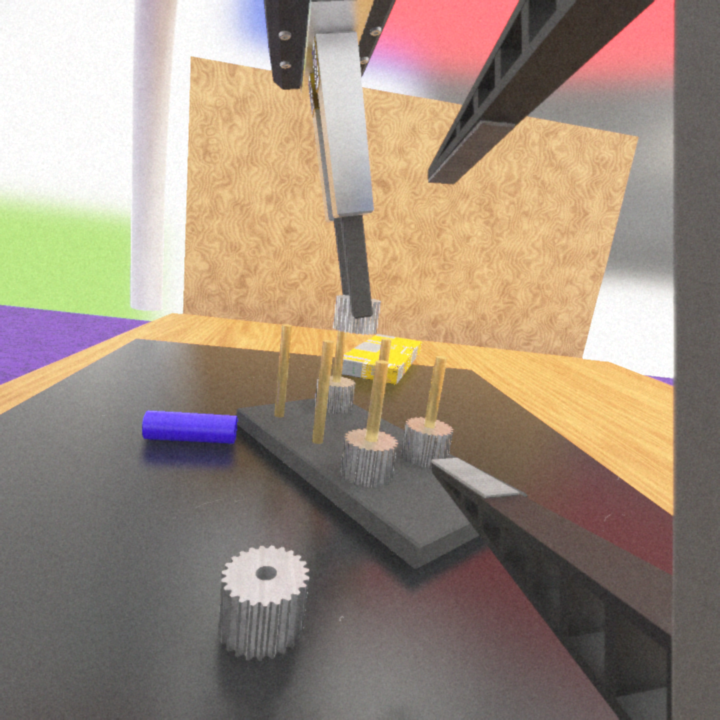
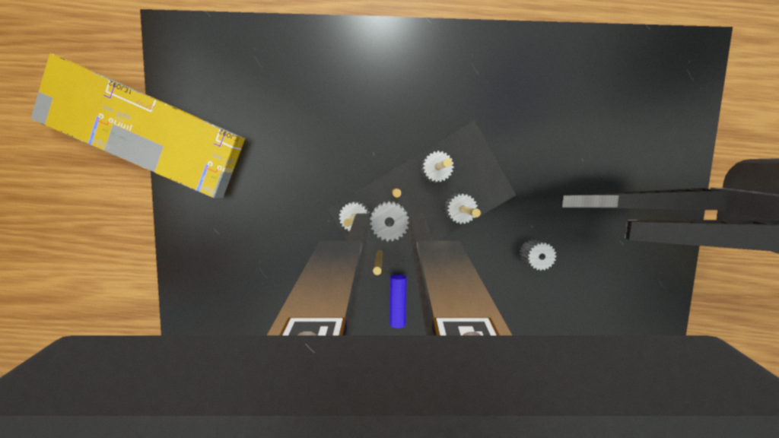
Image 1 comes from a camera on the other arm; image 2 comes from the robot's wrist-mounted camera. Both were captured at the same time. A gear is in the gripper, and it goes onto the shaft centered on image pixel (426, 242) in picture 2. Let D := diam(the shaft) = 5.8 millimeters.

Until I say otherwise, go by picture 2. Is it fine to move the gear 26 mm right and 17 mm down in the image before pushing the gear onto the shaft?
Yes. It's already straight, so go ahead.
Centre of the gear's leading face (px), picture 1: (354, 330)
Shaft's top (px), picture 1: (328, 341)
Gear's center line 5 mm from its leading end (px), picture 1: (355, 321)
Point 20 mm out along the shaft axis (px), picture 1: (332, 302)
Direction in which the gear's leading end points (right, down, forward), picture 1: [-0.13, 0.96, 0.24]
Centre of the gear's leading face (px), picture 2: (389, 218)
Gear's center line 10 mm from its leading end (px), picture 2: (389, 220)
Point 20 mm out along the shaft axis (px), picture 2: (430, 248)
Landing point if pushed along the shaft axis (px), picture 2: (389, 218)
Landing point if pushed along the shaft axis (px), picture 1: (354, 334)
